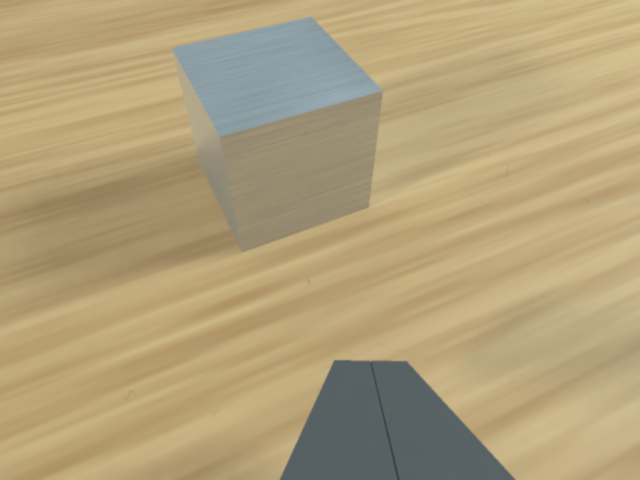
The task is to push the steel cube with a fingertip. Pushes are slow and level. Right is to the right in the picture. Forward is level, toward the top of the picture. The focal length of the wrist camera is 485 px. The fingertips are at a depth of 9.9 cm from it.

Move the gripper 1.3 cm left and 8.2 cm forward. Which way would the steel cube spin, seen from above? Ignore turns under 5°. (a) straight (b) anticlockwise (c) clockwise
b
